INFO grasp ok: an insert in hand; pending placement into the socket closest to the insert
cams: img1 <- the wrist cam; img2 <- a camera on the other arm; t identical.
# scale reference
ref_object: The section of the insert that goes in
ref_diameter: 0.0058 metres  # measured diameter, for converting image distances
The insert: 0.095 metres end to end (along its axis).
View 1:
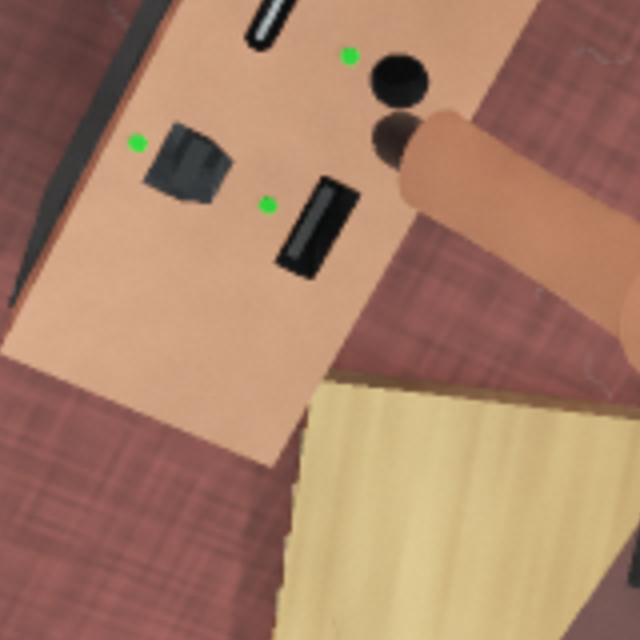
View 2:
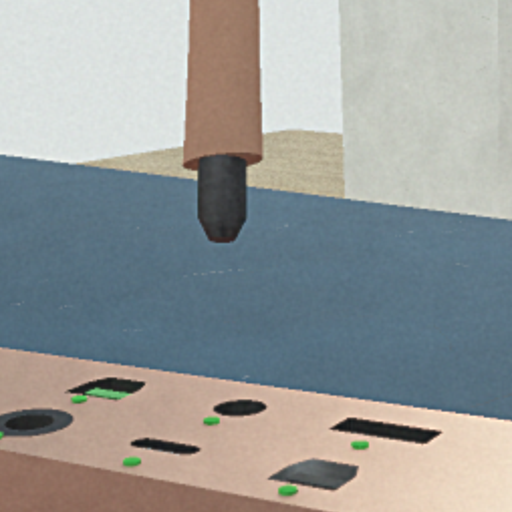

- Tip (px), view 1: (386, 131)
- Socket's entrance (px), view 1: (399, 81)
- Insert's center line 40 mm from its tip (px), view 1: (594, 257)
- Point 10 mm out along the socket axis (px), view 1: (403, 108)
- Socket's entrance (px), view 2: (240, 407)
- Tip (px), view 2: (222, 239)
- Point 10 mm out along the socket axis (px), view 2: (236, 328)
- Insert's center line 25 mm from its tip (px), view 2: (223, 41)
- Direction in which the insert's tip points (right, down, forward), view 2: [0.01, 0.97, -0.26]
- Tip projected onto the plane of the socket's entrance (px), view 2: (229, 413)
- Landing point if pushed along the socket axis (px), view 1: (380, 72)
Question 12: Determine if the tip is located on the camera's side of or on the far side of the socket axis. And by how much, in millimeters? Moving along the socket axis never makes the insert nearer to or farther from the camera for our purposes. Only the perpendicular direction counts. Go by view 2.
Camera's side, 2 mm
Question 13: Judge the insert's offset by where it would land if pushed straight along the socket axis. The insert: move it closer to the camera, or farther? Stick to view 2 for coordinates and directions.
Farther
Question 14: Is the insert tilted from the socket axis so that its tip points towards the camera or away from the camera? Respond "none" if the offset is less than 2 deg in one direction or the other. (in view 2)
Towards
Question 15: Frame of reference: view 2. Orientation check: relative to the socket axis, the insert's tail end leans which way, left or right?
Right
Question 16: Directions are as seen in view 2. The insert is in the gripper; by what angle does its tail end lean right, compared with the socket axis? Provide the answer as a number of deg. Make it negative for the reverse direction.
2.9
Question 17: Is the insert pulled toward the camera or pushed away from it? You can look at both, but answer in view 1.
pulled
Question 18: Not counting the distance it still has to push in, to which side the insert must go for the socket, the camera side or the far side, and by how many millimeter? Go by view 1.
To the far side, 1 mm.
